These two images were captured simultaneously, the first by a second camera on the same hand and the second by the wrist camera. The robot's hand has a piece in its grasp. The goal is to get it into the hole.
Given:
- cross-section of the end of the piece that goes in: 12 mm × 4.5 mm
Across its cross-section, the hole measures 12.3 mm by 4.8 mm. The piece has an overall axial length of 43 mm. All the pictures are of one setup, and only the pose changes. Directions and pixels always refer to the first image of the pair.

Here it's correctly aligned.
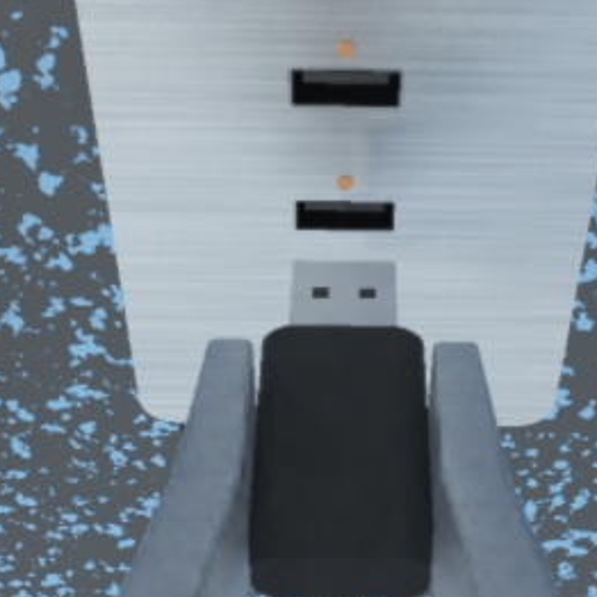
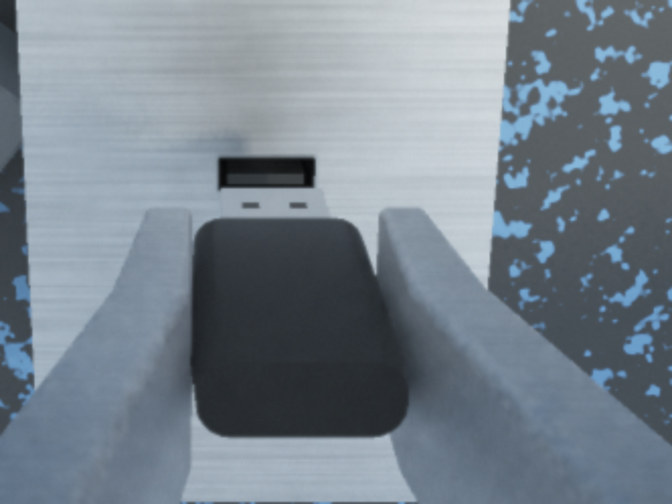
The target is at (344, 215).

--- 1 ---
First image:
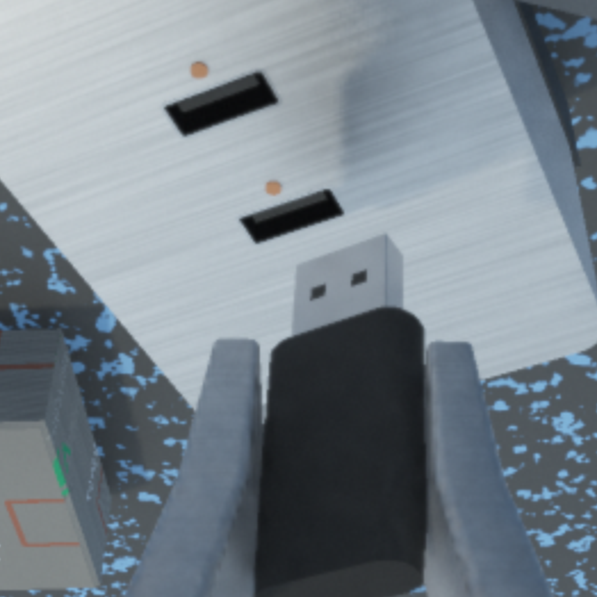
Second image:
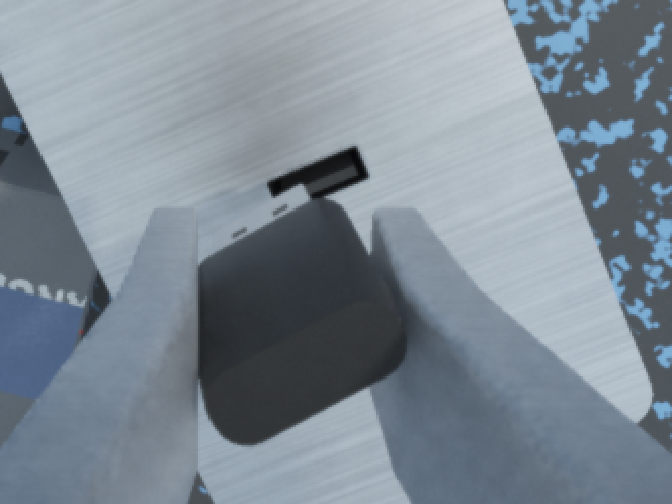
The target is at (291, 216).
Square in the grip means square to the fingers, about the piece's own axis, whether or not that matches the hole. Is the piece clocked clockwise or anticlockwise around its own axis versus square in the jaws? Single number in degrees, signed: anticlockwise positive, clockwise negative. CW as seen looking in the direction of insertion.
+30
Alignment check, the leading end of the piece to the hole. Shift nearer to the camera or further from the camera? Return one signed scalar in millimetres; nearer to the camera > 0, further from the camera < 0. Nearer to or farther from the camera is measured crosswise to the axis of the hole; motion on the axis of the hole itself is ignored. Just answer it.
-2
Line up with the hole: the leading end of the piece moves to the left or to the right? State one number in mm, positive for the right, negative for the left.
-7
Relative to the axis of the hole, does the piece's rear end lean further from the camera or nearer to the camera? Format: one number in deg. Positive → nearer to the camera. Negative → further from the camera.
-3
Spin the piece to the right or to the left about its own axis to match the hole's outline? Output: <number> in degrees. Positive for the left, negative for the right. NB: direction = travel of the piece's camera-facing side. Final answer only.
-6
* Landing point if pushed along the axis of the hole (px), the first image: (348, 202)

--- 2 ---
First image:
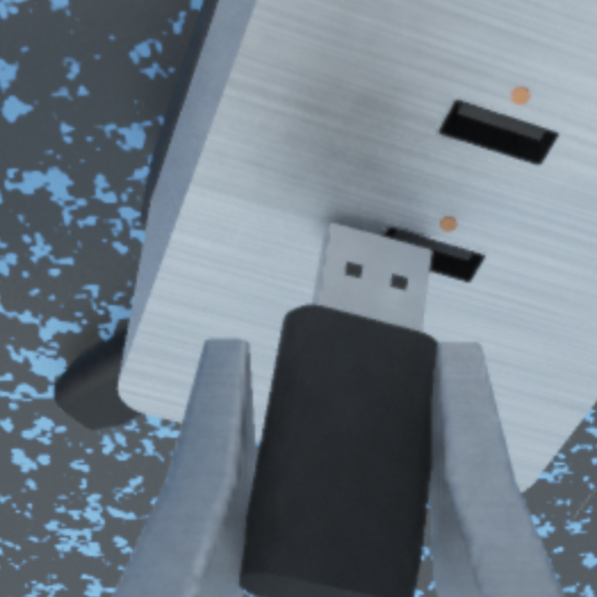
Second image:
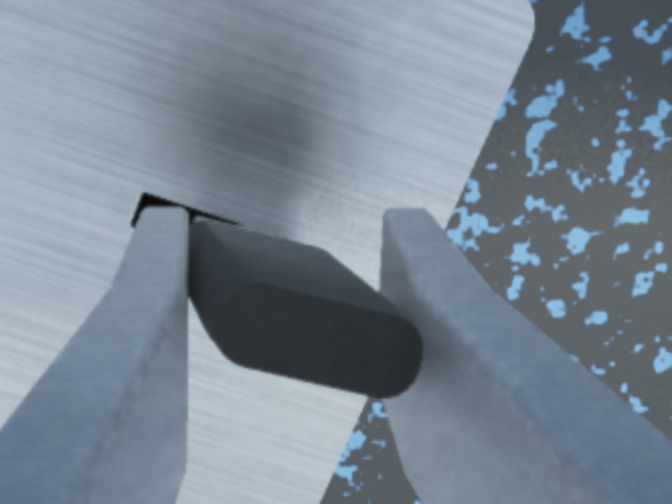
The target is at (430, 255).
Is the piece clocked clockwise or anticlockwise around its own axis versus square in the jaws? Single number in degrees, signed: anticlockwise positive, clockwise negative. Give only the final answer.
-15
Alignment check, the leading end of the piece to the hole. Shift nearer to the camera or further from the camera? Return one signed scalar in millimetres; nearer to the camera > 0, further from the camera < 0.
-3
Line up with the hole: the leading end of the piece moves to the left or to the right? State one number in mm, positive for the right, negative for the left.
+6
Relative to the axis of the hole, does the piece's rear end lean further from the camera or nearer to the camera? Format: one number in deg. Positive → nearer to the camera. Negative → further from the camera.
-13
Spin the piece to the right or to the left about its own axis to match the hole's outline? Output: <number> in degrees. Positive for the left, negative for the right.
-4
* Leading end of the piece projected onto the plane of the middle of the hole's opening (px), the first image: (376, 240)

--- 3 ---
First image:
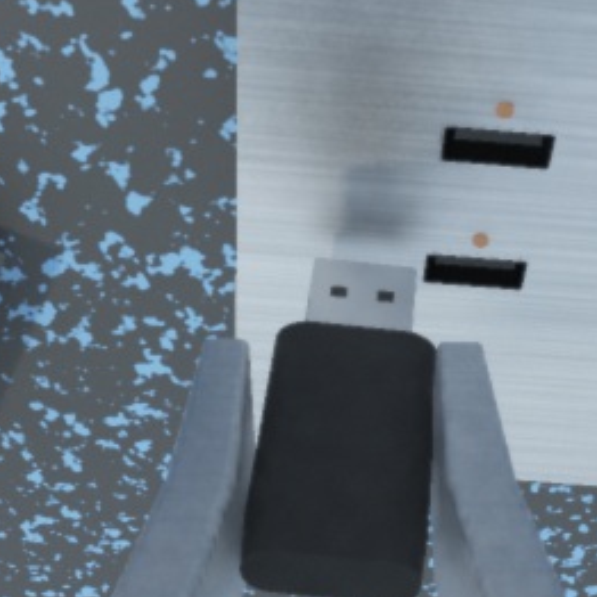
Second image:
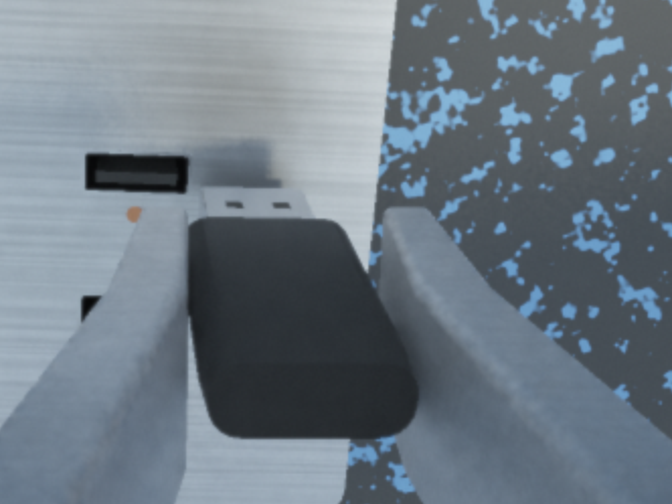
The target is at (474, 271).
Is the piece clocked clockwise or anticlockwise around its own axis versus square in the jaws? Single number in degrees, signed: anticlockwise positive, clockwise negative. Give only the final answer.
-3
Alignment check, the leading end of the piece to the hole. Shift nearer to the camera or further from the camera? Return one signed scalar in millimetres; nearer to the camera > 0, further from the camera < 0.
-3
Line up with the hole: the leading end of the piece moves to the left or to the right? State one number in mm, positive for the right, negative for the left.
+13
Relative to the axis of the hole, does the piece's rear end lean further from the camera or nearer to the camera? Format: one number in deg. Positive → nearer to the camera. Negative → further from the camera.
0
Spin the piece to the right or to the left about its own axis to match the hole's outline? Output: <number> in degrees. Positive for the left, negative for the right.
0
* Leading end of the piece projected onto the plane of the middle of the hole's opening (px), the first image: (365, 251)

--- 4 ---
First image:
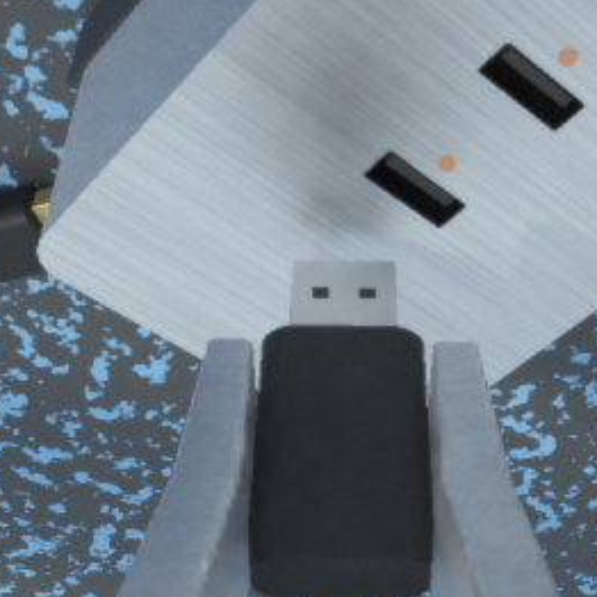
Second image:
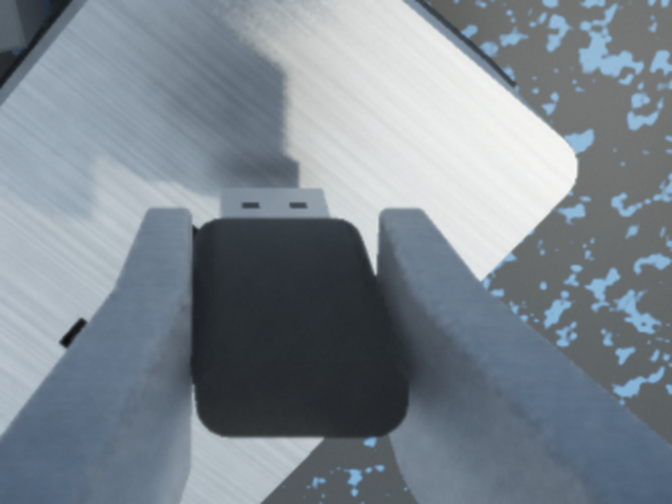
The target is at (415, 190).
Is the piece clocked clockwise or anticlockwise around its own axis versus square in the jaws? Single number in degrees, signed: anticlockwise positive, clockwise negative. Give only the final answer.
0
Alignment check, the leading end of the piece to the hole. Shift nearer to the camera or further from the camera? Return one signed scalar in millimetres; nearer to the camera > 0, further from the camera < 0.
+8
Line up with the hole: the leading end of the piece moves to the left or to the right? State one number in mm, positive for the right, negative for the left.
+8
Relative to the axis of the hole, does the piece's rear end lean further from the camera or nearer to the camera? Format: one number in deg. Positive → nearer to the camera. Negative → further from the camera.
0
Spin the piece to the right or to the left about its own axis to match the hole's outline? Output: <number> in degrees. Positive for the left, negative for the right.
-40
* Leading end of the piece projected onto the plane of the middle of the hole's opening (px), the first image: (344, 244)
